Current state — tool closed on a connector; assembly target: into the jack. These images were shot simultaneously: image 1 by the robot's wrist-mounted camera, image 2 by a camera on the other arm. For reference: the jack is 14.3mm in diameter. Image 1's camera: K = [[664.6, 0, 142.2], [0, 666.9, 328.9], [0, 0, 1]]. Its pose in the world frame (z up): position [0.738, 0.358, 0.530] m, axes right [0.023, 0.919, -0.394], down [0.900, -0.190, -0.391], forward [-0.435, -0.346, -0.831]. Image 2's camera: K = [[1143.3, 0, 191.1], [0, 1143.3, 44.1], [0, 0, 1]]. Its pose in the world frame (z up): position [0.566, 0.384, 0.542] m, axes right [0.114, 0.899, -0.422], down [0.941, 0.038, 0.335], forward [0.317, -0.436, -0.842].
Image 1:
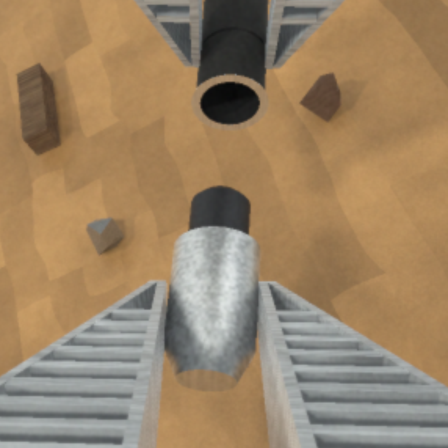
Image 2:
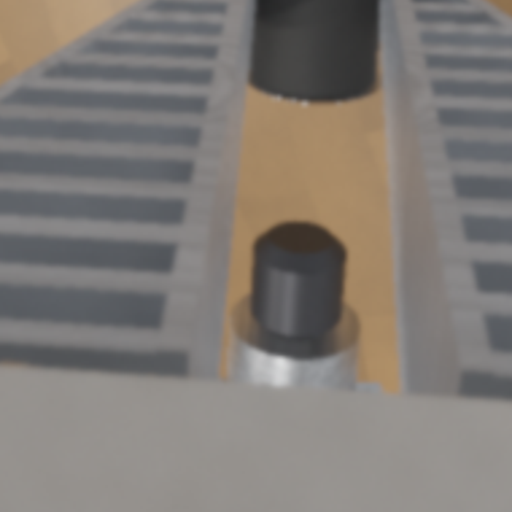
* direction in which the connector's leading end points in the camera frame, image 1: [0.12, -0.91, 0.41]
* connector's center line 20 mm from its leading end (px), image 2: (292, 355)

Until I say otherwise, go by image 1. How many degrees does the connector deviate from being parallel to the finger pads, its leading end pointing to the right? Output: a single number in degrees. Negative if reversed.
+4
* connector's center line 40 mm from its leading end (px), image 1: (207, 360)
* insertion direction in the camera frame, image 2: [0.01, -0.94, -0.35]
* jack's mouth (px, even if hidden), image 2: (313, 75)
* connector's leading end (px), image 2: (300, 236)
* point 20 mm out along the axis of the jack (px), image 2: (306, 210)

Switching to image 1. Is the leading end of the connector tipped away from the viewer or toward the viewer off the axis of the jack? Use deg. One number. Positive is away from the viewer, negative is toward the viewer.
0
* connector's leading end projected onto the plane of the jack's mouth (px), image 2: (308, 68)

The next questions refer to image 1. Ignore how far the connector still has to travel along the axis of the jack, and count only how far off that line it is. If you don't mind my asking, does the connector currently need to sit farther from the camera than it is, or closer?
closer

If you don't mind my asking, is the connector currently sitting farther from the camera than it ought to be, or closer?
farther
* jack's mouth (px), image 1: (229, 103)
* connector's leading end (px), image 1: (221, 198)
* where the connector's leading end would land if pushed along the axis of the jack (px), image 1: (226, 111)
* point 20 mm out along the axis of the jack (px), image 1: (225, 171)

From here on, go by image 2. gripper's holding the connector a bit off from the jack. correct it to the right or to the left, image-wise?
to the right
